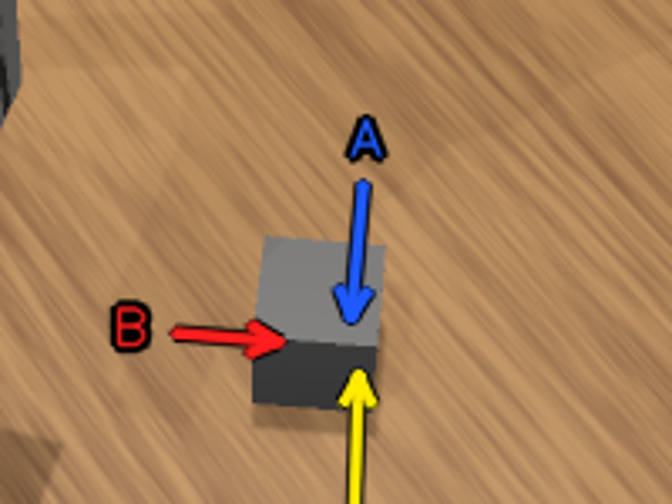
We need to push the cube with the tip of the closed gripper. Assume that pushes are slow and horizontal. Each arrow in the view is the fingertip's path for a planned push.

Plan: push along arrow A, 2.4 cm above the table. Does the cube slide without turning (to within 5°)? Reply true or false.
false
